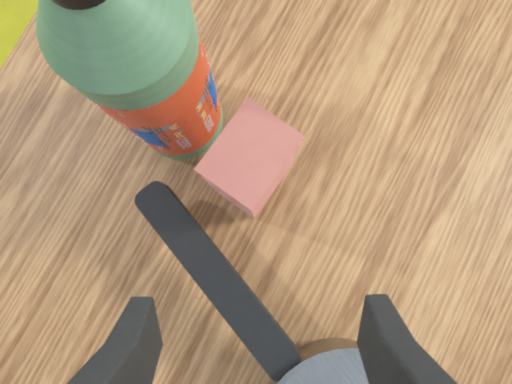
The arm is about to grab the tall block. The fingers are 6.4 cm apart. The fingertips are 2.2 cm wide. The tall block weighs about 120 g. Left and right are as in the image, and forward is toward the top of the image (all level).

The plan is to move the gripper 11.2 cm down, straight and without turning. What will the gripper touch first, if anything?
The pan

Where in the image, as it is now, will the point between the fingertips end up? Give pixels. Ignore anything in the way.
[258, 276]

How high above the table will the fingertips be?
3.3 cm
